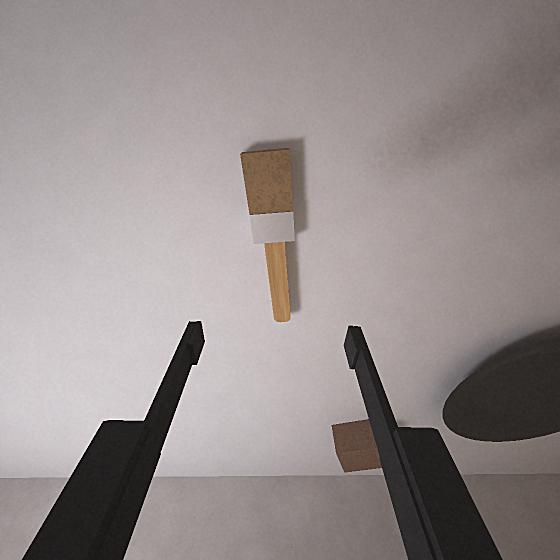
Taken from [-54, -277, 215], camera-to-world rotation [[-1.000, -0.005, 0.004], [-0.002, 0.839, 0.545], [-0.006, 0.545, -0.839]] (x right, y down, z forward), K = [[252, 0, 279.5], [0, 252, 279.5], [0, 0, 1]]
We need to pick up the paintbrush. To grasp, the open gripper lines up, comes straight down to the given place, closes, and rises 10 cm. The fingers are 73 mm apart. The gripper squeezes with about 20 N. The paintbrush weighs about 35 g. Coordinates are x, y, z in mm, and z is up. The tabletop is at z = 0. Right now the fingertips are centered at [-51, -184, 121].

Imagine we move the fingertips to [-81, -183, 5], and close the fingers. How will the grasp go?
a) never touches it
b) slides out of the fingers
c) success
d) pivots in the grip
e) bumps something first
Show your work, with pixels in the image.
Open fingertips: [270, 239] and [351, 242]
Their height above the table: 5 mm
Way in: a finger hits the paintbrush at [269, 242].
Answer: e

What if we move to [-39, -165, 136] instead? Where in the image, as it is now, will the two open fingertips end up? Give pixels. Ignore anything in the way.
[178, 378] and [322, 382]

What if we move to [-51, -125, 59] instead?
[234, 328] and [320, 331]
